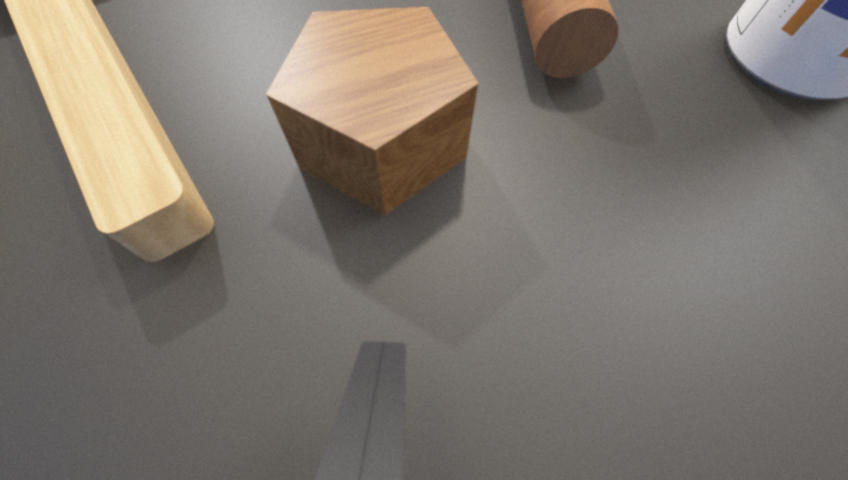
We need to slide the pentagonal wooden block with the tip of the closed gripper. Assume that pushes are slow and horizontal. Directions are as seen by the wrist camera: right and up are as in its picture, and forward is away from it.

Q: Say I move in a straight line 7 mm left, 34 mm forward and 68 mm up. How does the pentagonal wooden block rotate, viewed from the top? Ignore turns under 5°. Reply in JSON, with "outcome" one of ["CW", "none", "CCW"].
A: {"outcome": "none"}

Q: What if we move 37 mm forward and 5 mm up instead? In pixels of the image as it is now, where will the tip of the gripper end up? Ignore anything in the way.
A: [395, 309]

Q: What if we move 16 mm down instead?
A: [385, 416]
